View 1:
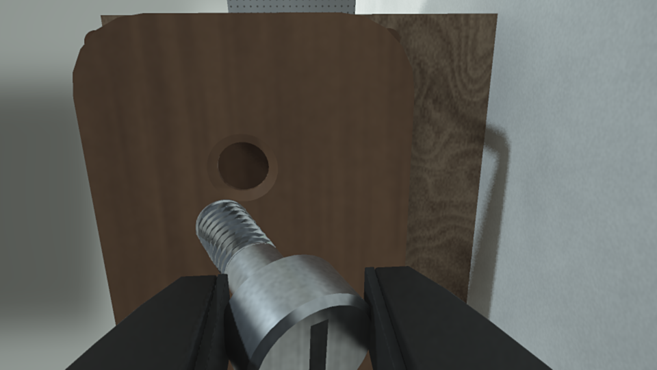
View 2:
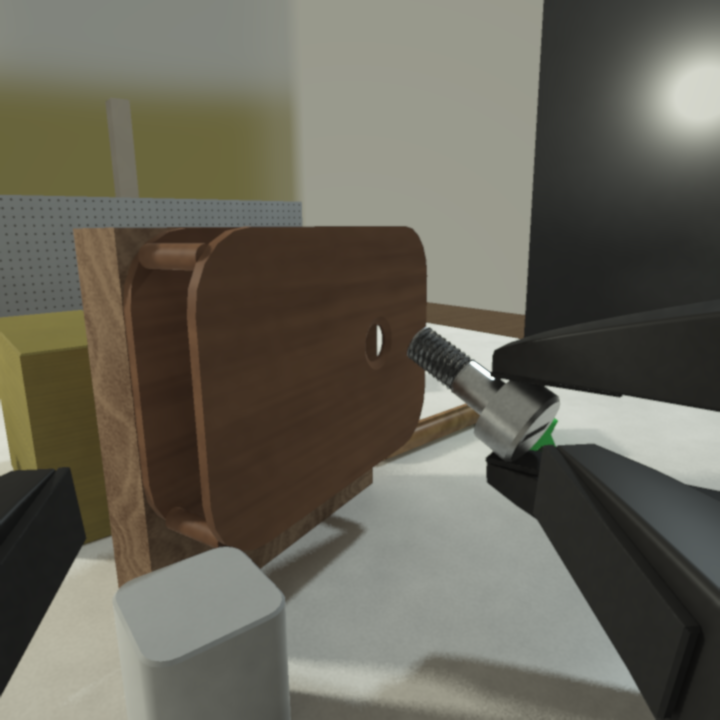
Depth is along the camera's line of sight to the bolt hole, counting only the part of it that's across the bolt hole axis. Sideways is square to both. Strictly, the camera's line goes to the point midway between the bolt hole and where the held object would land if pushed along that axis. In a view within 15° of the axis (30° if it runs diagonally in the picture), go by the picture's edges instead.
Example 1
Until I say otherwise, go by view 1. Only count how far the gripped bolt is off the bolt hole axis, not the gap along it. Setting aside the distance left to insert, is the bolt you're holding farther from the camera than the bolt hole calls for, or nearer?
Farther
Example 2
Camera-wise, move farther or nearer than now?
Nearer
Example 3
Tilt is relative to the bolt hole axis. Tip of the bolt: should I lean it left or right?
Right.
